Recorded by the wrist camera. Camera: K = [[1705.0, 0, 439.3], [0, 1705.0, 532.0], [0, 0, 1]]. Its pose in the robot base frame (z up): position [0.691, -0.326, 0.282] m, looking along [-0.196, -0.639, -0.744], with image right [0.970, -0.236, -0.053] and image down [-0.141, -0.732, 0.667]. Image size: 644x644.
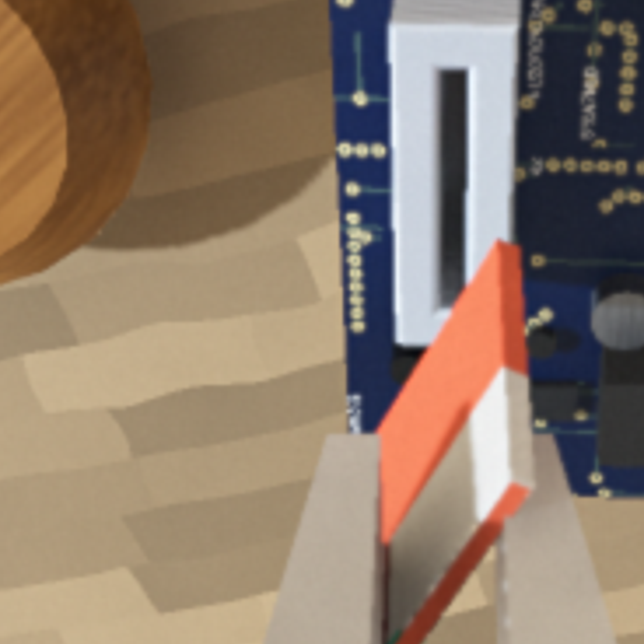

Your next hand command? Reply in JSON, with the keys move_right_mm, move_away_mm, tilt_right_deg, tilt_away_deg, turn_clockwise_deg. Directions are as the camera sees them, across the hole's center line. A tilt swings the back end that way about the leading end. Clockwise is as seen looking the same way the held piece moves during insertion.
{"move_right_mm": -0.3, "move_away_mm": -8.8, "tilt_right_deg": -3, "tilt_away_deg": 1, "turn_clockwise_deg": -27}
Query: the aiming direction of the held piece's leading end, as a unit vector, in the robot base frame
[-0.05, 0.00, -1.00]
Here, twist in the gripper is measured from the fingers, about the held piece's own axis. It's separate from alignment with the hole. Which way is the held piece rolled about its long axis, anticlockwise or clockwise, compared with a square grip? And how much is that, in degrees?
clockwise, 27.2 degrees
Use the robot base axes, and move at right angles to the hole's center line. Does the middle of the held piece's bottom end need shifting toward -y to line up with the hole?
no
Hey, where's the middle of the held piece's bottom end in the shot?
(442, 346)
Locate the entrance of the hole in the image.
(453, 198)
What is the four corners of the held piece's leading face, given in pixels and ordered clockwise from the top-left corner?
(497, 236), (519, 246), (393, 445), (373, 437)
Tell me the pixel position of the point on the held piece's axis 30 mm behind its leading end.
(443, 576)
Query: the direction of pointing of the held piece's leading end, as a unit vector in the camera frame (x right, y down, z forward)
[0.00, -0.66, 0.75]
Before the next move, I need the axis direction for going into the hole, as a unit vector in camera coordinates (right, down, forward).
[0.05, -0.67, 0.74]
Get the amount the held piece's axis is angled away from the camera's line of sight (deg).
34.9 degrees
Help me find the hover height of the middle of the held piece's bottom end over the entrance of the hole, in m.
0.0102 m
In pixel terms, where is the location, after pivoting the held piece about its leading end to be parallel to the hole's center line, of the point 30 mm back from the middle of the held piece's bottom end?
(422, 579)
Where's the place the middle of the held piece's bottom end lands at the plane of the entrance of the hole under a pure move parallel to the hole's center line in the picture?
(448, 281)
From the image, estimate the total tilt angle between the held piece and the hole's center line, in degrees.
3.1 degrees
